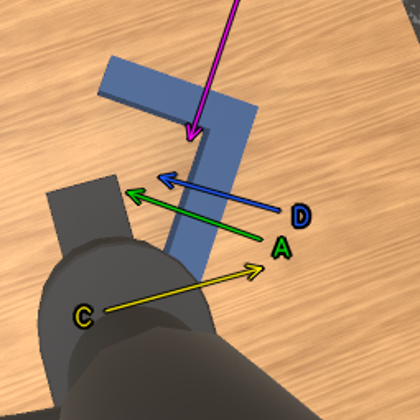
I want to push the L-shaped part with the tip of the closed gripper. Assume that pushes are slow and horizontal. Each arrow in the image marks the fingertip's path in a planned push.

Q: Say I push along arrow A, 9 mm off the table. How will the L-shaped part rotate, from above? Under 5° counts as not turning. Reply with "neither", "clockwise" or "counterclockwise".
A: clockwise

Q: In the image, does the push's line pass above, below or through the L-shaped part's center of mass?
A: Below it

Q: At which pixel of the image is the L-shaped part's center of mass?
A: (187, 156)

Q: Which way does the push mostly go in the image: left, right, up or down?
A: left

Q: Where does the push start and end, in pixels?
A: From (260, 239) to (128, 192)
